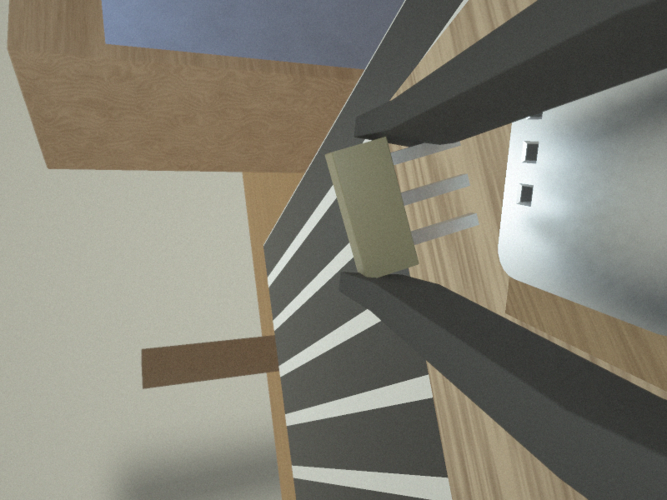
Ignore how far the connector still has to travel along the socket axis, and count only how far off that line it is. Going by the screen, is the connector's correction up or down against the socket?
The correction is up on the screen.
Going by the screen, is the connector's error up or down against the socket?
The error is down on the screen.
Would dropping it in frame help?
No
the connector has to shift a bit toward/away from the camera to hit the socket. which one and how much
toward, 11.4 mm
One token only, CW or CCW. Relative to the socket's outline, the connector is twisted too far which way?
CCW
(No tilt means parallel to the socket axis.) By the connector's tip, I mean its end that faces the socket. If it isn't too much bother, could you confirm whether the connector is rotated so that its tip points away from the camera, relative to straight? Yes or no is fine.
No
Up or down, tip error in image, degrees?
Up 17°
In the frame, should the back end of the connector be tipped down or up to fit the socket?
up
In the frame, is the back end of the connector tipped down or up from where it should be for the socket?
down
